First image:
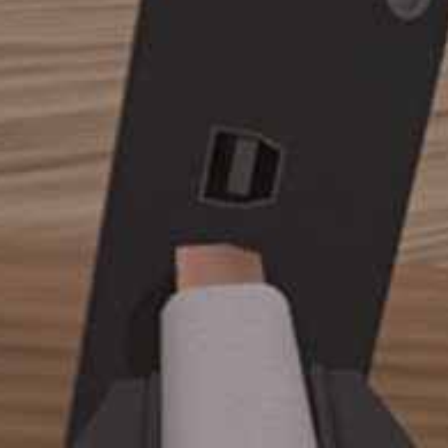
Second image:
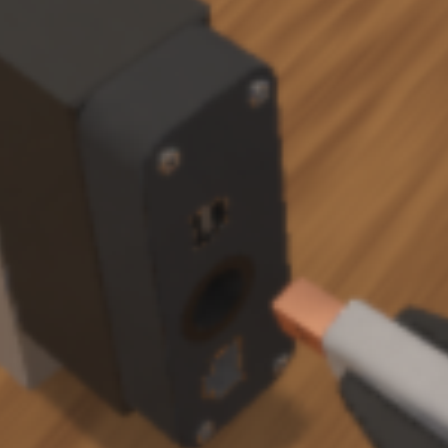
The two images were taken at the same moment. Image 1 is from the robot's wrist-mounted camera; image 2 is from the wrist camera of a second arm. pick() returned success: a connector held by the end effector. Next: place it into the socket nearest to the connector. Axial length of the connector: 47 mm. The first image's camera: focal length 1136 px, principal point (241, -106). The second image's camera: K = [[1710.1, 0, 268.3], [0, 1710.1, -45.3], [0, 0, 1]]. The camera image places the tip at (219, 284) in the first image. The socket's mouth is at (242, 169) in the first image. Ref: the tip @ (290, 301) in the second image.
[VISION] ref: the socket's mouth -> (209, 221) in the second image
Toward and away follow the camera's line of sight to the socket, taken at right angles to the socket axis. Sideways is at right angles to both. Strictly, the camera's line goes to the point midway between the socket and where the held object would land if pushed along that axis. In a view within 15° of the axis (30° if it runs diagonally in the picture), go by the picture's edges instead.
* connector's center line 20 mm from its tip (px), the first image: (233, 428)
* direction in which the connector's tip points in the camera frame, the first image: [-0.07, -0.18, 0.98]
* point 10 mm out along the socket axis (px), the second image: (249, 251)
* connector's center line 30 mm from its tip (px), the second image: (430, 393)
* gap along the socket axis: 22.2 mm
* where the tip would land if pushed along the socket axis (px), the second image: (199, 233)
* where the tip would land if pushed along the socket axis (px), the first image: (217, 172)

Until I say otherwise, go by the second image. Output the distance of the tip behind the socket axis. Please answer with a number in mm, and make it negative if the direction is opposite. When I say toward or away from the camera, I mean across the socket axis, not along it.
-0.6

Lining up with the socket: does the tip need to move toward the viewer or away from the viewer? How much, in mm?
away, 0.6 mm

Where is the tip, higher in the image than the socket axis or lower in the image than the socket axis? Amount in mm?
lower, 2.7 mm

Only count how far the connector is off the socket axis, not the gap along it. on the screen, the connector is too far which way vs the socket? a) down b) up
a

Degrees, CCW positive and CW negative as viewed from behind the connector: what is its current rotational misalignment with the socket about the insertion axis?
12°

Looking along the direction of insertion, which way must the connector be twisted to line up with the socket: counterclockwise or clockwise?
clockwise

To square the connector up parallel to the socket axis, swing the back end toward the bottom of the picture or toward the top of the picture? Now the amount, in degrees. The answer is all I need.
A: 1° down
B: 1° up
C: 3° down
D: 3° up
C

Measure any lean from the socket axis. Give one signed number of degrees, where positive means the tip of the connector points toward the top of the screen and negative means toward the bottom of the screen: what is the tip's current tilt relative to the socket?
-3
